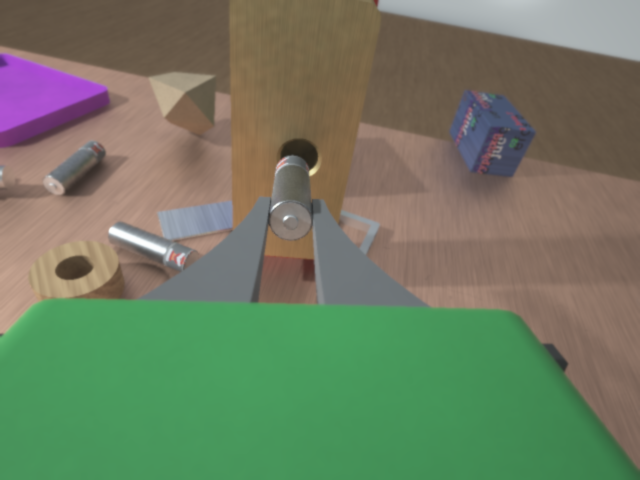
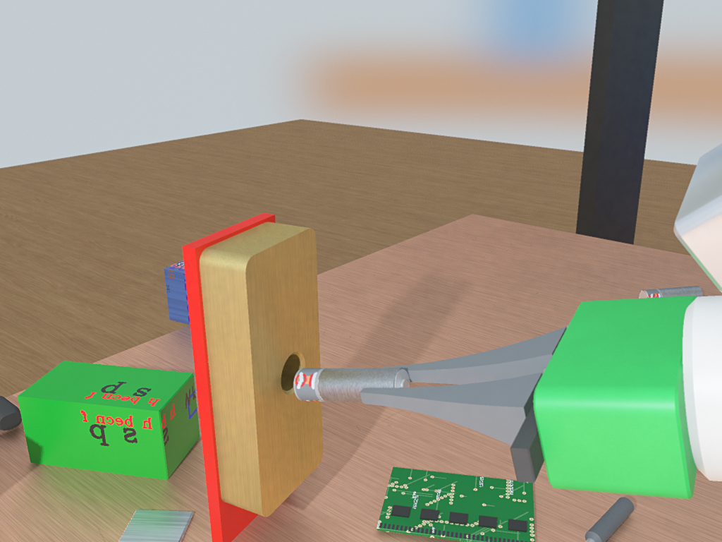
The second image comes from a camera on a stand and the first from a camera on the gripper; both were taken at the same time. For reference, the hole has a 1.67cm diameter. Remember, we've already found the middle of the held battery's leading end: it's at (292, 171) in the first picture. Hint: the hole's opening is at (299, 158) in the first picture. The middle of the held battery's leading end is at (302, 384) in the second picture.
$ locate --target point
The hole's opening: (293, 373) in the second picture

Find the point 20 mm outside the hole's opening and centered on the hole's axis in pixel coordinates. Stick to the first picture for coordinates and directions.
(298, 184)
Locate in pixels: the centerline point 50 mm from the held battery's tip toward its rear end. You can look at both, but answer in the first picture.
(290, 221)
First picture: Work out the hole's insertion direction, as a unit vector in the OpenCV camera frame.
[-0.02, -0.66, 0.75]
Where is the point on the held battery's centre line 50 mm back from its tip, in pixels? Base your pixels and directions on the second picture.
(402, 385)
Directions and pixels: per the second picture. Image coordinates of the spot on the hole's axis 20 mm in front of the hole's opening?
(332, 383)
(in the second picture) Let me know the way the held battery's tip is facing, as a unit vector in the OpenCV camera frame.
[-0.85, 0.08, 0.51]
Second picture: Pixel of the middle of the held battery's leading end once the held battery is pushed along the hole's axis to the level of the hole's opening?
(290, 381)
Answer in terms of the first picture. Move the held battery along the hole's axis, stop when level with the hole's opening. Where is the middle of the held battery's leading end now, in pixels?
(293, 164)
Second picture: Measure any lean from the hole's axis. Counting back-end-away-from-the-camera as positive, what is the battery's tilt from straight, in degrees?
-8 degrees
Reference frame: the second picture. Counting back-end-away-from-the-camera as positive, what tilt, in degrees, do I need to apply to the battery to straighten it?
8 degrees
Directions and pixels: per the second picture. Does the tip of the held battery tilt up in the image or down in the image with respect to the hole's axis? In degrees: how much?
Down, 11 degrees
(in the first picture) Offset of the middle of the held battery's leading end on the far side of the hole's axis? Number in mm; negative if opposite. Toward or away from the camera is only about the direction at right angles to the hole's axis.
3
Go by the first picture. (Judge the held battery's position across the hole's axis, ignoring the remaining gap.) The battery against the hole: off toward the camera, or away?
away
